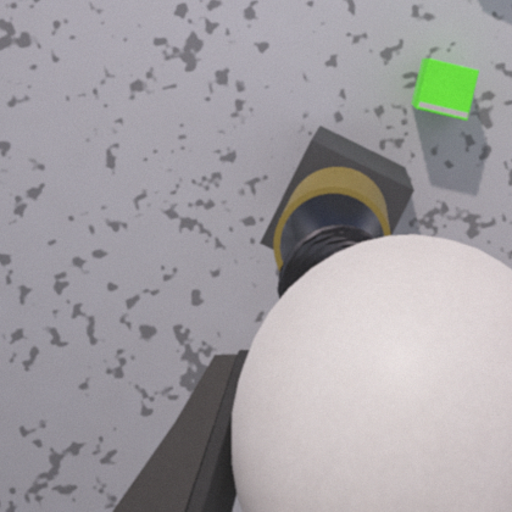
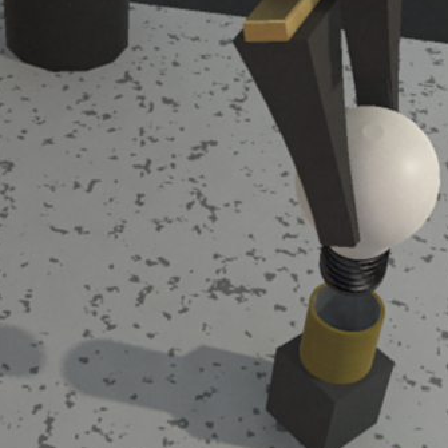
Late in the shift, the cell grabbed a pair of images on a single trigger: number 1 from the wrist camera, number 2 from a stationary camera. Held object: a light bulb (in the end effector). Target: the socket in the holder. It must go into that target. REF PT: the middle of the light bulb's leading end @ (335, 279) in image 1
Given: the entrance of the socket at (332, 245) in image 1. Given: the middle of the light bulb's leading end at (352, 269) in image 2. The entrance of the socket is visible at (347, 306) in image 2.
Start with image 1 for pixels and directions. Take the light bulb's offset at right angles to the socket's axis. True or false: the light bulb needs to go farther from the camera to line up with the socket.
False

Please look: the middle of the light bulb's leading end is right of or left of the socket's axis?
Right

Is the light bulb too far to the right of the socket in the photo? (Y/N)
Y

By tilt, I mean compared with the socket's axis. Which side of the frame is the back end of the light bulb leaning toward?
Right

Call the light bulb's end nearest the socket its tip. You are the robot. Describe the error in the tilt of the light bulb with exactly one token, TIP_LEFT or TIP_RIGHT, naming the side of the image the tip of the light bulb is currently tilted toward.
TIP_LEFT
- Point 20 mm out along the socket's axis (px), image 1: (328, 271)
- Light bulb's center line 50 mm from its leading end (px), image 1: (399, 393)
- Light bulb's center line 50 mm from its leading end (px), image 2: (364, 189)
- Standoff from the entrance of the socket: 21.5 mm
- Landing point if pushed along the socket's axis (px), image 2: (343, 307)
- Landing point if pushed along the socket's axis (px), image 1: (338, 250)

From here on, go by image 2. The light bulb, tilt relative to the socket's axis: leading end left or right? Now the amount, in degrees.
Right, 2°
